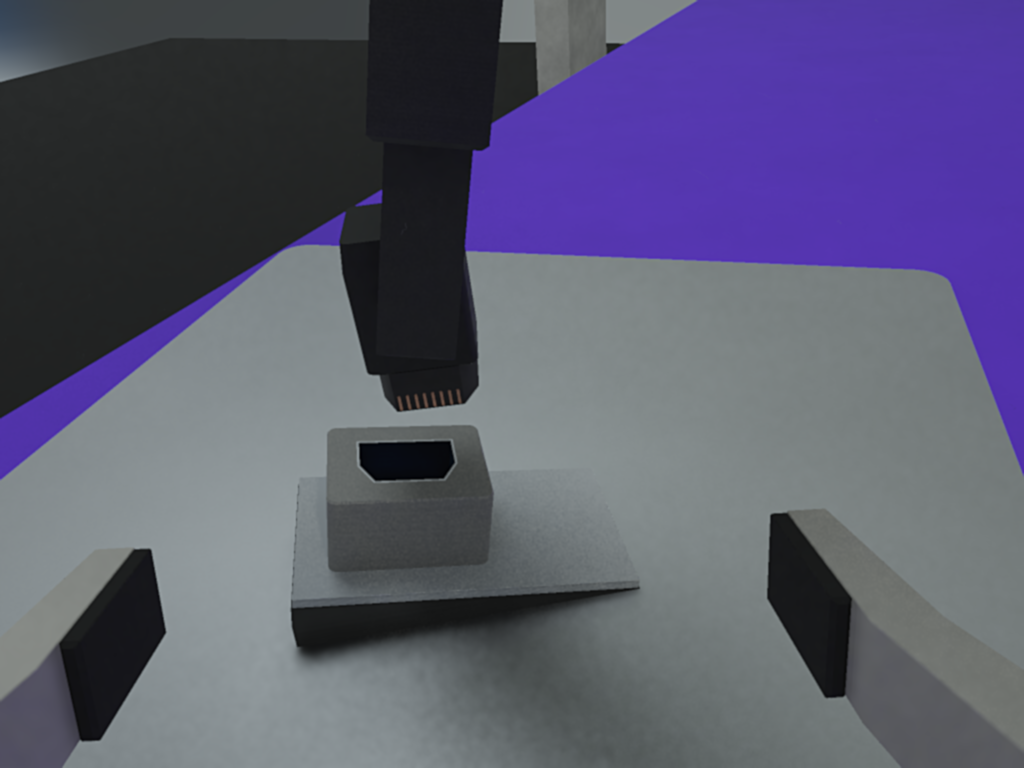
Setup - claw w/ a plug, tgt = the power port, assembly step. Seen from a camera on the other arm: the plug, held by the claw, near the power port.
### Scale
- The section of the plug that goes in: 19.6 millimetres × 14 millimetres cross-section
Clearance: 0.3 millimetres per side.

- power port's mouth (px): (407,460)
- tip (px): (432,388)
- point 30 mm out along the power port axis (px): (410,333)
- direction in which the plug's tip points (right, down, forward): [0.11, 0.81, 0.58]
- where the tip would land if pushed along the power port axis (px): (429,453)
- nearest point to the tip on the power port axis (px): (409,394)
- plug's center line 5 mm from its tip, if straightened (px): (432,366)

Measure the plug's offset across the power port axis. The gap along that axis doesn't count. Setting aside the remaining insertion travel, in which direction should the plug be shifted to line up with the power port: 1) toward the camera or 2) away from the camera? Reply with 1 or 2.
1

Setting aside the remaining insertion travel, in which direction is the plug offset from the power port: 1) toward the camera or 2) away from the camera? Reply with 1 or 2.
2

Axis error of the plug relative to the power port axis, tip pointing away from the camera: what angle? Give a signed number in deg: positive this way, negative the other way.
+6

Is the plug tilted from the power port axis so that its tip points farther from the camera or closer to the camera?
farther

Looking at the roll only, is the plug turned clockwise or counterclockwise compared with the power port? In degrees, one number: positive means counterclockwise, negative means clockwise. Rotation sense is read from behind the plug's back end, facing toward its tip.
-7

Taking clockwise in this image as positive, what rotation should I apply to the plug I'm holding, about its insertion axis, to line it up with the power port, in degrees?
-7°

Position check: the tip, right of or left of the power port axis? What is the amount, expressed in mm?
4.6 mm right

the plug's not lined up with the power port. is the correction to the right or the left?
to the left
